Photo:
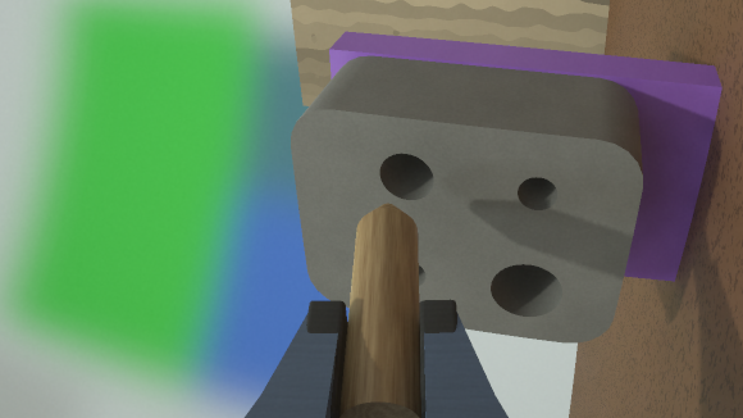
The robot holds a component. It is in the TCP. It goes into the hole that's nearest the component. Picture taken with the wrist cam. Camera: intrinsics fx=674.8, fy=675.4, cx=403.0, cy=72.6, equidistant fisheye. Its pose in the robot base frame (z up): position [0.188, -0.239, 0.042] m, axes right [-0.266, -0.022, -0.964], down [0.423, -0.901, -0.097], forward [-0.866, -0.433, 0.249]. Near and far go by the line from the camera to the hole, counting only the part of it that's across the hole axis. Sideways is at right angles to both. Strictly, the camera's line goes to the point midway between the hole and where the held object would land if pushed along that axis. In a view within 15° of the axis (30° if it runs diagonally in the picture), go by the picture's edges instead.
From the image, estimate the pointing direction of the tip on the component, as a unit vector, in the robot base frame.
[-0.96, 0.00, 0.26]
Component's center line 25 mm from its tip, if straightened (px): (353, 280)
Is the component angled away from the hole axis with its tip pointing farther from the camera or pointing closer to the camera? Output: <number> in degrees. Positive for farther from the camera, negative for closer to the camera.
6
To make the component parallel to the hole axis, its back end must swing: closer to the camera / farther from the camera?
Farther
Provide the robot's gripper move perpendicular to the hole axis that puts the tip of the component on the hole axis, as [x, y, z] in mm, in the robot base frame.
[0.0, 0.2, -0.7]
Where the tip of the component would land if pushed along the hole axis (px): (403, 177)
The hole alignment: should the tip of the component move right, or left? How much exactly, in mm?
0.6 mm right
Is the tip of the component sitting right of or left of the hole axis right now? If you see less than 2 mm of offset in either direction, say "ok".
ok
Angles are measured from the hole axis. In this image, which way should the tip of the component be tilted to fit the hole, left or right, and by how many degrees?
Right, 14 degrees
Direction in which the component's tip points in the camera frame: [0.00, -0.43, 0.90]
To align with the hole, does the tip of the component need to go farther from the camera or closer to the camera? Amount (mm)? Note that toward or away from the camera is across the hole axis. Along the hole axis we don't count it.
0.5 mm closer
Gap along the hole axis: 14.1 mm
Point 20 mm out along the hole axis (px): (383, 225)
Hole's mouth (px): (406, 177)
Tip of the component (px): (388, 210)
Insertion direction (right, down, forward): [0.27, -0.42, 0.87]
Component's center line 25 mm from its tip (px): (385, 283)
